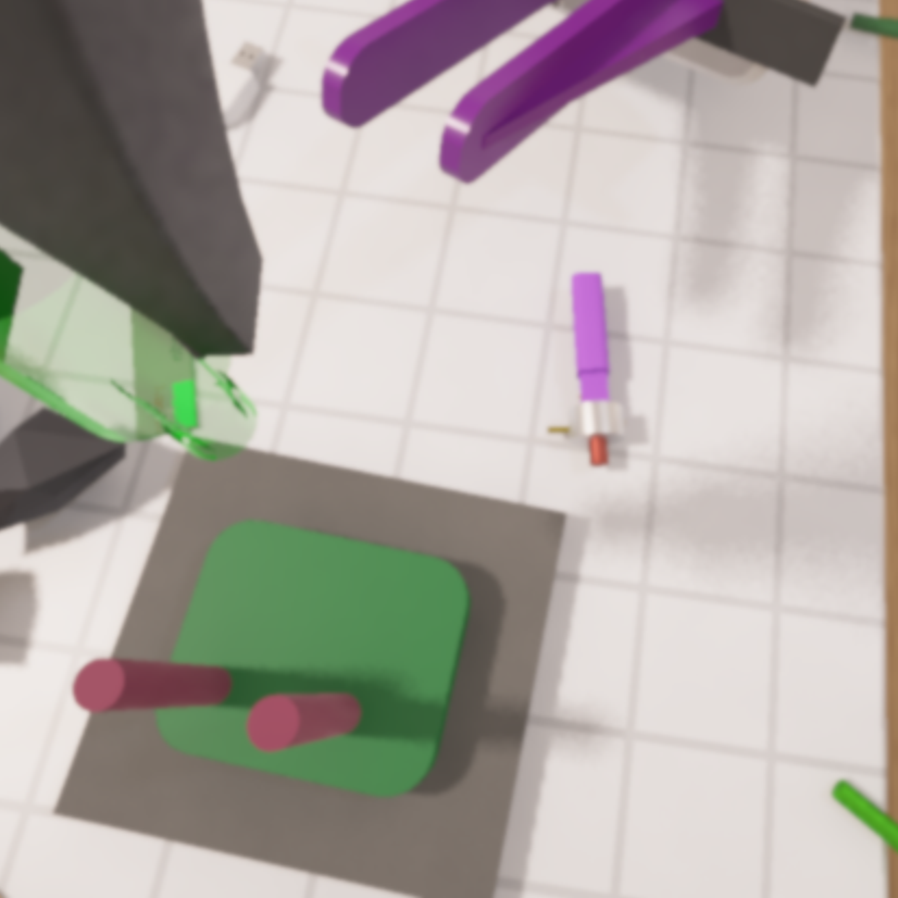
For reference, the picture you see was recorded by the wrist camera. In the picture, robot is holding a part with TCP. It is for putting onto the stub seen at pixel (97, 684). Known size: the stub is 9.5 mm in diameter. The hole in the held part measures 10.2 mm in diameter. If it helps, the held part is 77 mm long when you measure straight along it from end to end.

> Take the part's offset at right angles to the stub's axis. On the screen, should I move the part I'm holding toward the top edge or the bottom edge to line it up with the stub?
bottom

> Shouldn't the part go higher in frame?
No

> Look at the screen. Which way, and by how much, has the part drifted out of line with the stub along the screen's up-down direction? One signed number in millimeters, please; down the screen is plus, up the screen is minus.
-49.3 mm

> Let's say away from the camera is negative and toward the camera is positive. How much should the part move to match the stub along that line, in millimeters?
-7.4 mm

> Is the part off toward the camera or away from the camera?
toward the camera
